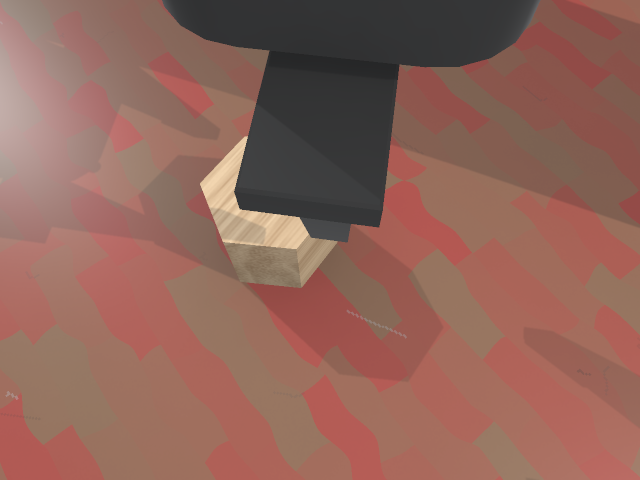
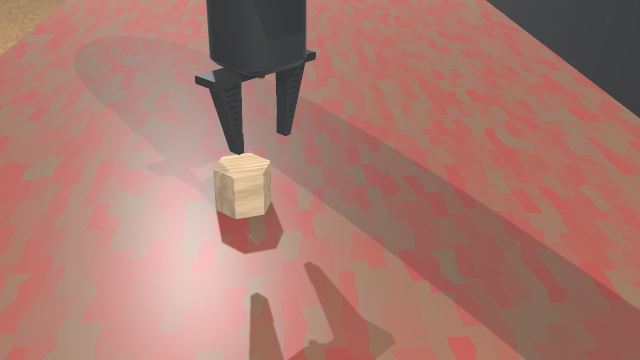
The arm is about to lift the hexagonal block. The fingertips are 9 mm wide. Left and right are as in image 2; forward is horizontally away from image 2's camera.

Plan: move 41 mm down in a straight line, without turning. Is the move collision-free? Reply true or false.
true
